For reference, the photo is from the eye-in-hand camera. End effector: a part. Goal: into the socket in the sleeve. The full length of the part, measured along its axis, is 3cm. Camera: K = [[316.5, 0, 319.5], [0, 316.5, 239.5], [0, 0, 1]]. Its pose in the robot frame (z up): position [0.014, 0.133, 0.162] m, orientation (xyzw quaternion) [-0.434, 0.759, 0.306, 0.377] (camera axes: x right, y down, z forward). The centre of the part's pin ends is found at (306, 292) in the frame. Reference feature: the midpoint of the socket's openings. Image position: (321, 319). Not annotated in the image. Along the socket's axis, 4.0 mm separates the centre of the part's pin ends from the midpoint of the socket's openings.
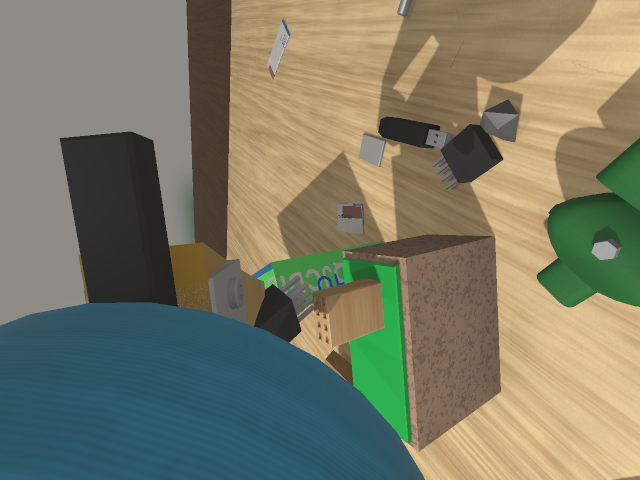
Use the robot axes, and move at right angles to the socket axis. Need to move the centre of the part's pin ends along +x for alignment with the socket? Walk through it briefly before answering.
Move down in the image ≈ 12.1 mm, along [-0.99, 0.14, 0.00]
Move farther from the camera ≈ 1.4 mm, along [0.14, 0.99, 0.00]
x: 12.1 × -0.99 + 1.4 × 0.14 = -11.8 mm
Answer: no
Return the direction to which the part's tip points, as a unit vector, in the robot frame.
[0.38, -0.19, -0.90]
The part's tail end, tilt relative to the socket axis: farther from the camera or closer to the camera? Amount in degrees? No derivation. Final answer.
9° farther
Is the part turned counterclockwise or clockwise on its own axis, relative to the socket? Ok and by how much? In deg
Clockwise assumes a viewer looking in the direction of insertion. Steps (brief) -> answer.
Across its tip, its midline runs from (300, 288) to (311, 296)
Matched to the socket, that would run from (302, 291) to (310, 293)
So it's rolled about 28° clockwise
Answer: 28° clockwise
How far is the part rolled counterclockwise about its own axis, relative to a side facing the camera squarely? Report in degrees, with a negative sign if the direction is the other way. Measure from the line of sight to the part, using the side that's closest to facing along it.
34
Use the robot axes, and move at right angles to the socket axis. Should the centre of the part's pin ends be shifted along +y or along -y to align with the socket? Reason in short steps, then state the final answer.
Move down in the image ≈ 12.1 mm, along [-0.99, 0.14, 0.00]
Move farther from the camera ≈ 1.4 mm, along [0.14, 0.99, 0.00]
y: 12.1 × 0.14 + 1.4 × 0.99 = 3.1 mm
Answer: +y
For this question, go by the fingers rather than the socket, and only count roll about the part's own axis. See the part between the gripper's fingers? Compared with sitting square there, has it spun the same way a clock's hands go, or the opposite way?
It has spun the same way as a clock's hands, by 28°.
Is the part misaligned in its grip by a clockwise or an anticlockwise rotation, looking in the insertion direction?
Clockwise
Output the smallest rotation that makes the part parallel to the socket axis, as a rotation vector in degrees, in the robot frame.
[11, 23, 0]
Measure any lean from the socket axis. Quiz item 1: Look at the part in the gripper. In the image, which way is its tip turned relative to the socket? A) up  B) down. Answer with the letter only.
A
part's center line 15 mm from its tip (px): (277, 316)
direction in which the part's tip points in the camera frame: [0.71, -0.55, 0.44]
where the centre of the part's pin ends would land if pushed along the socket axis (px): (314, 290)
